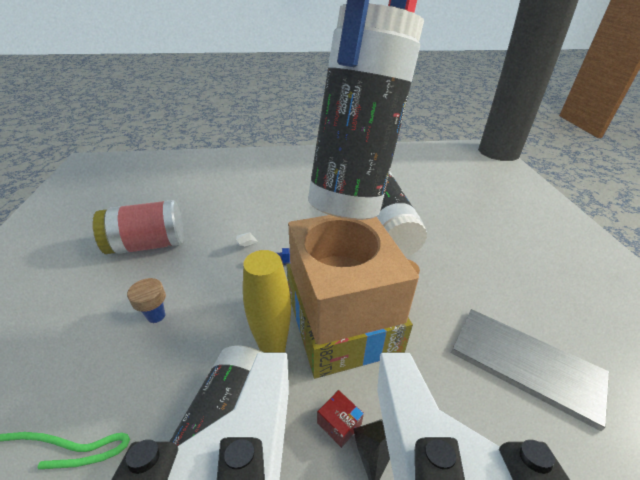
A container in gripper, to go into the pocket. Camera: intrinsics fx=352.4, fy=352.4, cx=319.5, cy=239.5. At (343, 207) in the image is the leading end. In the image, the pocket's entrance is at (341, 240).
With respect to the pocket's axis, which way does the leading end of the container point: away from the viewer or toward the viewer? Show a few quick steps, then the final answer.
If it were straight, the container would be seen about 56° from end-on
It's seen about 73° from end-on
Its tail end leans 73 - 56 = 17° away from the viewer, so its leading end points toward the viewer
Answer: Toward
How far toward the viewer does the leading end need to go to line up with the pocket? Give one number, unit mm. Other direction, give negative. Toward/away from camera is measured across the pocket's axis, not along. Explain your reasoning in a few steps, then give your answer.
Leading end at (343, 207), pocket at (341, 240)
Gap along the axis ≈ 33.9 mm
Pushed straight in, it lands at (341, 239)
Its miss has a component of 0.9 px away from the viewer
Scale that way ≈ 0.72 px/mm
Offset = 0.9 / 0.72 = 1.2 mm
Answer: 1.2
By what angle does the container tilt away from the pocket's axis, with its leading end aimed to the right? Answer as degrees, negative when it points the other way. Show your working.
Leading end at (343, 207)
50 mm back along its center line: (355, 145)
If it were straight, that would be at (347, 149)
The difference has a component of 8.4 px to the right
At about 1.35 px/mm, that's 8.4 / 1.35 = 6.2 mm
Its tail end leans asin(6.2 / 50) = 7° that way, so its leading end points to the left
Answer: -7
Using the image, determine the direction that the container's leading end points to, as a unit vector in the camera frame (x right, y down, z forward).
[-0.16, 0.90, 0.40]
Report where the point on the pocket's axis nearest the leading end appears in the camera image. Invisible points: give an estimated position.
(343, 207)
